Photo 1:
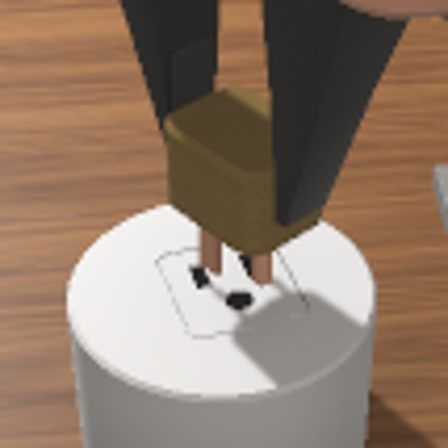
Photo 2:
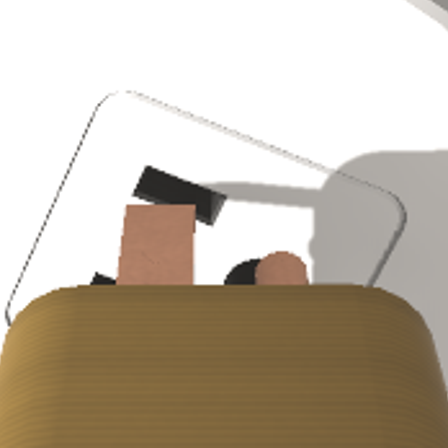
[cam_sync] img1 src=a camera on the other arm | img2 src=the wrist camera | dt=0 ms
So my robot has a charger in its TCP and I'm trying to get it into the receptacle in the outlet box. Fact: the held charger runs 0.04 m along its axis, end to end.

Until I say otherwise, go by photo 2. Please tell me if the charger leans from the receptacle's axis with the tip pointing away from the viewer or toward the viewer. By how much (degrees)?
0 degrees

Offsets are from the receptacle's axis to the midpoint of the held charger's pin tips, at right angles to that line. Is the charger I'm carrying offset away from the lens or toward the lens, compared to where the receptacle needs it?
It's offset toward the lens.

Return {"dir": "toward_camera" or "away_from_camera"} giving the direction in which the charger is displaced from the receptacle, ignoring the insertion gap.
{"dir": "toward_camera"}

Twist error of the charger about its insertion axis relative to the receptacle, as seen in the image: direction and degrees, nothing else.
counterclockwise 24°

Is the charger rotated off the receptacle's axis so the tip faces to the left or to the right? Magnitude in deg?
0 degrees
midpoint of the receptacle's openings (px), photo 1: (232, 284)
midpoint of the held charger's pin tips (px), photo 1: (244, 268)
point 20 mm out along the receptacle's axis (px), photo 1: (231, 217)
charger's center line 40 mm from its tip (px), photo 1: (244, 127)
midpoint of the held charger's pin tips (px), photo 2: (217, 270)
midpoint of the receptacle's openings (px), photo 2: (202, 268)
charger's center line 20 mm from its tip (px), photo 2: (218, 440)
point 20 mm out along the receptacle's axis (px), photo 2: (200, 428)
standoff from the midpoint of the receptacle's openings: 4.2 mm
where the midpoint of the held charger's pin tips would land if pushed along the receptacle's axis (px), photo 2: (217, 242)
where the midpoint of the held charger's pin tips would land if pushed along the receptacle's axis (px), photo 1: (244, 281)

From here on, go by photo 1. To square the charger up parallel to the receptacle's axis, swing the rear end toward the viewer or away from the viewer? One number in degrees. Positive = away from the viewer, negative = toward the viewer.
0
